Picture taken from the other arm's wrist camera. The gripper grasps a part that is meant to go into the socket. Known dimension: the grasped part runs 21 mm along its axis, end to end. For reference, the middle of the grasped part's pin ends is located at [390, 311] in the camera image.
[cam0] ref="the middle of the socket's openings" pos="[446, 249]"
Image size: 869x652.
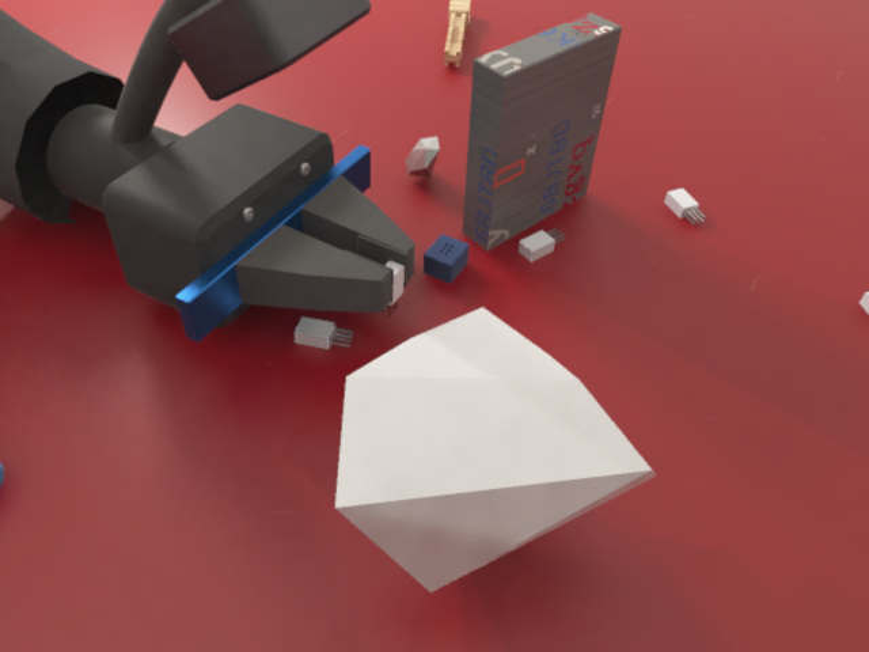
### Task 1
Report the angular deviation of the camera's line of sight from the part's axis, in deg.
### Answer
46
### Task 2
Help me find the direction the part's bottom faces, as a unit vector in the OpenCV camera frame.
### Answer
[-0.06, 0.70, 0.71]
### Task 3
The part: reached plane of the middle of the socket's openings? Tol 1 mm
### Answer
yes
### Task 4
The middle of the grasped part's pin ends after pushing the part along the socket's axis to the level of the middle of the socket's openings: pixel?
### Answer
[390, 312]
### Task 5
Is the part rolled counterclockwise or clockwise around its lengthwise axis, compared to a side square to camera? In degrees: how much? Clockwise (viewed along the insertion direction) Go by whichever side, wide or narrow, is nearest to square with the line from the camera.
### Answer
Hard to tell from this view: somewhere between 60° clockwise and 24° clockwise. I'd look again from closer, or from another side.
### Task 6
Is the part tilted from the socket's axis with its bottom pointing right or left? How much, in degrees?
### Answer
Hard to tell from this view: probably between 7° left and 23° right. A closer look or another angle would help.
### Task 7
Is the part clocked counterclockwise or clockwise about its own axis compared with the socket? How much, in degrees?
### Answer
Hard to tell from this view: probably between 13° clockwise and 22° counterclockwise. A closer look or another angle would help.
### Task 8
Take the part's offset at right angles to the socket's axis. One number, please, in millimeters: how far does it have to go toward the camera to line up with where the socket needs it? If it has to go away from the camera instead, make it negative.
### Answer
-37.5 mm
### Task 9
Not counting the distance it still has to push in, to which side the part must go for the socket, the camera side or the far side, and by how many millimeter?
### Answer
To the far side, 37.5 mm.
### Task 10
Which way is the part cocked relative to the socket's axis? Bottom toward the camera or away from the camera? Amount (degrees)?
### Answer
Hard to tell from this view: somewhere between 22° toward and 8° away. I'd look again from closer, or from another side.
